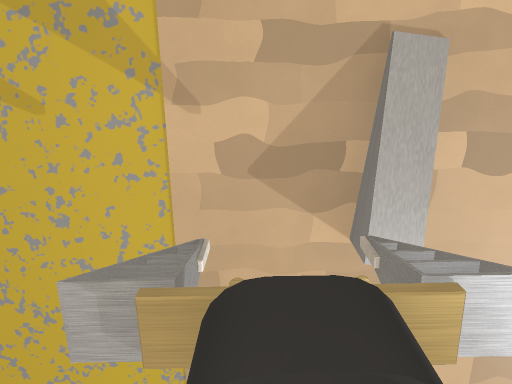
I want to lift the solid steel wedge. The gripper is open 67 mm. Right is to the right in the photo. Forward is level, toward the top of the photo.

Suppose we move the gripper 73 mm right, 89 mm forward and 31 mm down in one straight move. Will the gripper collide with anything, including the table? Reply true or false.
false

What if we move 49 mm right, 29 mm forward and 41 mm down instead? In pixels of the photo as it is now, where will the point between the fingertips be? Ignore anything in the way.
(372, 161)

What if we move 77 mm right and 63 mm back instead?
(439, 361)
